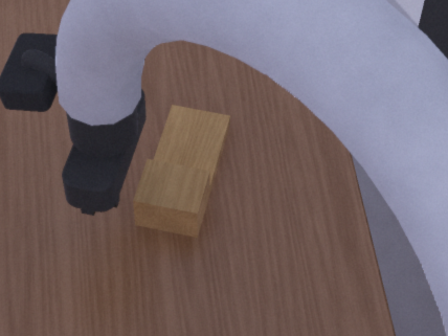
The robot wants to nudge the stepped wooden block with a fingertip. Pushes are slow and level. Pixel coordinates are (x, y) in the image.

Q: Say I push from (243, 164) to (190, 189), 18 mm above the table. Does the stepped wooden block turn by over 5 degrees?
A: Yes.

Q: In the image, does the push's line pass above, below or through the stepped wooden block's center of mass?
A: Below it

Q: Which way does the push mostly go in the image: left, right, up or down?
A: left
